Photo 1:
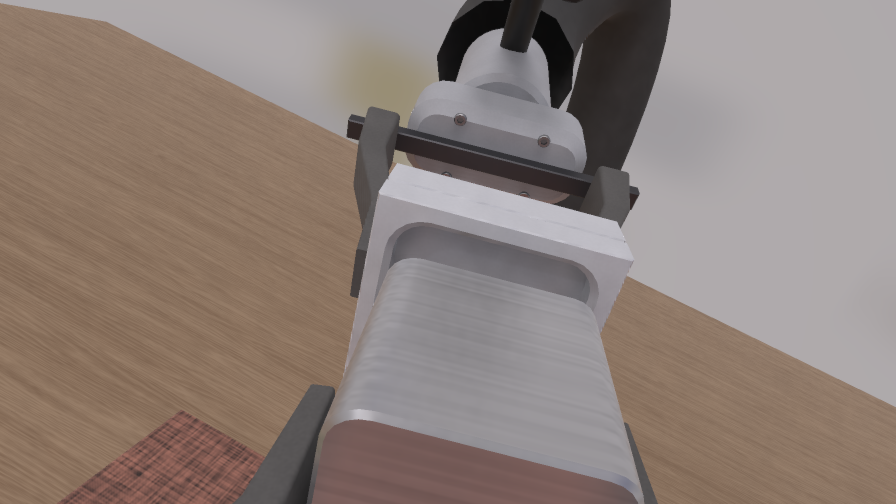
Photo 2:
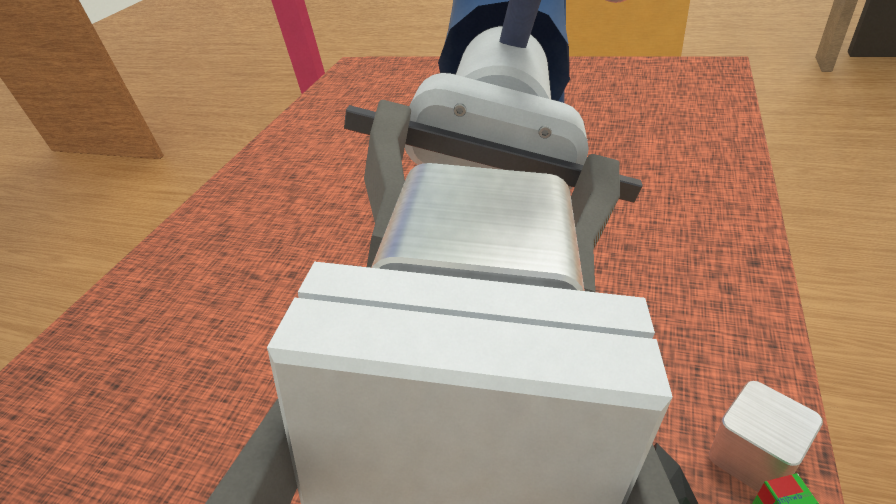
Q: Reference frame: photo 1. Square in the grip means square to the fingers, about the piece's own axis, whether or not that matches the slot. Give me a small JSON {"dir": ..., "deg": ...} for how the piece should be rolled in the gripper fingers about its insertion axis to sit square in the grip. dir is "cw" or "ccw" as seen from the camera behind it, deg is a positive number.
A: {"dir": "ccw", "deg": 10}
